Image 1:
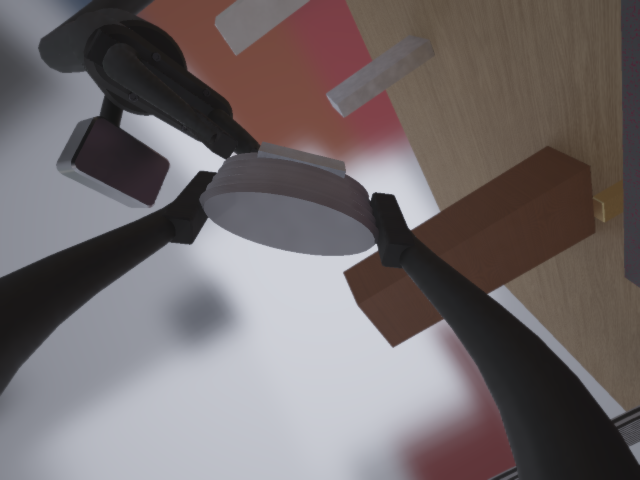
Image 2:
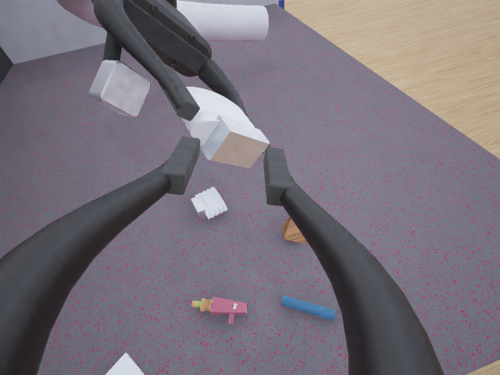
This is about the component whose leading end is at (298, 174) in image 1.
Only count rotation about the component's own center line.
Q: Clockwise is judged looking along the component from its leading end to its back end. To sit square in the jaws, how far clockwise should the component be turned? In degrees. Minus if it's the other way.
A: 7
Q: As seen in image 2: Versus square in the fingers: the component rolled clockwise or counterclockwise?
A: counterclockwise
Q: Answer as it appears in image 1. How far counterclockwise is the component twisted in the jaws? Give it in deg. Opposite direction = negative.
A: -7
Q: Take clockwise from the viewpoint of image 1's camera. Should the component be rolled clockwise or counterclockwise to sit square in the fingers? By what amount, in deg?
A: counterclockwise, 7°
